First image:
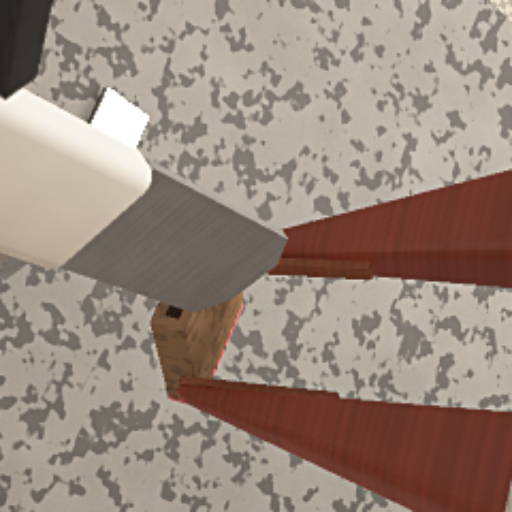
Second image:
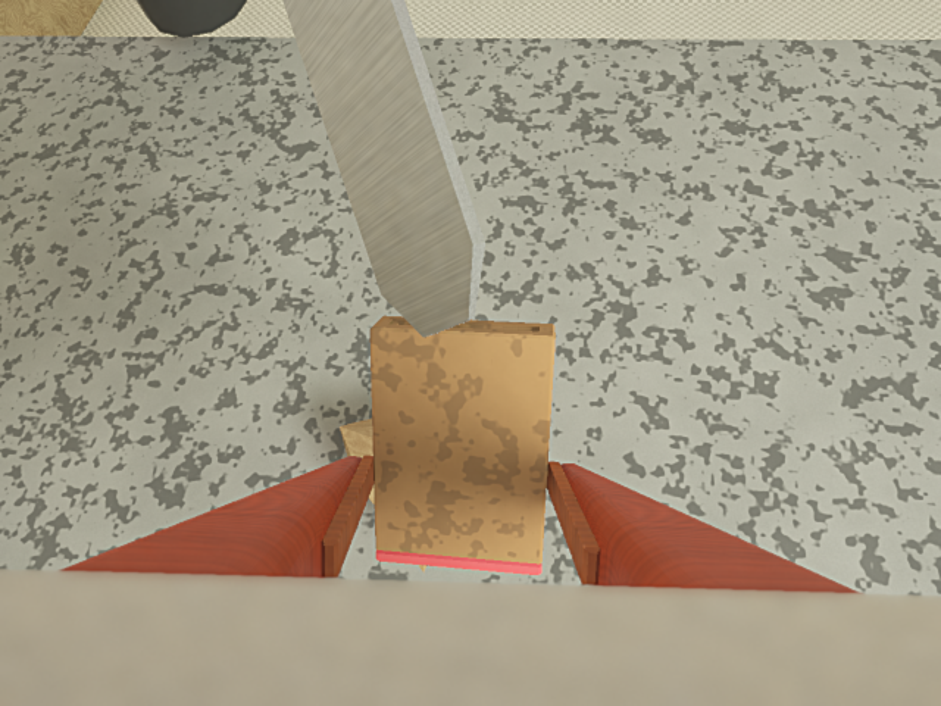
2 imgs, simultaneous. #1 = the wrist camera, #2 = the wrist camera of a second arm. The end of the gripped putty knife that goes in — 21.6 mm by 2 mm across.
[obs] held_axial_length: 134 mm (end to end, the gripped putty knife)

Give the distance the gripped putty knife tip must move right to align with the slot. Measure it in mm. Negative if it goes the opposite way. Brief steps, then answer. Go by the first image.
Leading end at (253, 279), slot at (193, 268)
Gap along the axis ≈ 2.8 mm
Pushed straight in, it lands at (254, 286)
Its miss has a component of 58.6 px right
Scale that way ≈ 5.3 px/mm
Offset = 58.6 / 5.3 = 11.1 mm
So: -11.1
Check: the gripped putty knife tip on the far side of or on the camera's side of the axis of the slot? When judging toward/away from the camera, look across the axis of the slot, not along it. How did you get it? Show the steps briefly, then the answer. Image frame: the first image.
The first image: leading end at (253, 279), slot at (193, 268)
The second image: leading end at (447, 328), slot at (464, 325)
Let g be the gap along the axis, d the offset away from the first image's camera, and s the offset to the right in the first image
s ≈ 11.1 mm
In the first image it looks -4.5 mm out along the axis: 0.48 g + 0.87 d - 0.04 s = -4.5
In the second image it looks -0.5 mm out along the axis: 0.97 g + 0.09 d - 0.24 s = -0.5
Solving: g = 2.8 mm, d = -6.2 mm
So: Camera's side
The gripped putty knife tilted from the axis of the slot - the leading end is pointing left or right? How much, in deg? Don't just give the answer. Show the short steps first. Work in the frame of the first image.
Leading end at (253, 279)
50 mm back along its center line: (130, 227)
If it were straight, that would be at (244, 126)
The difference has a component of 124.4 px left
At about 6.64 px/mm, that's 124.4 / 6.64 = 18.7 mm
Its rear end leans asin(18.7 / 50) = 22° that way, so its leading end points right
So: Right, 22°
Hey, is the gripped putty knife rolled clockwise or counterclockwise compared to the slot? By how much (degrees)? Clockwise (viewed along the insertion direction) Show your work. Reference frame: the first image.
Across its leading end, its midline runs from (232, 296) to (275, 262)
Matched to the slot, that would run from (246, 305) to (261, 253)
So it's rolled about 41° clockwise
So: Clockwise, 41°
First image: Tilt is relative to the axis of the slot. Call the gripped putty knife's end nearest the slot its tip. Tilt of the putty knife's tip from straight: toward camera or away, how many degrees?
Away, 14°
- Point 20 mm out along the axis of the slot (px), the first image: (184, 216)
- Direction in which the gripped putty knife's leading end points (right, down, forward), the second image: [0.32, 0.95, 0.00]
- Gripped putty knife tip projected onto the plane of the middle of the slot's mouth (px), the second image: (447, 349)
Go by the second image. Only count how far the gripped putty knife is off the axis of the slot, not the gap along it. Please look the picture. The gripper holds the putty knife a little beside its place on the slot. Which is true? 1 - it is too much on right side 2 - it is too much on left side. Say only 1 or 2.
2
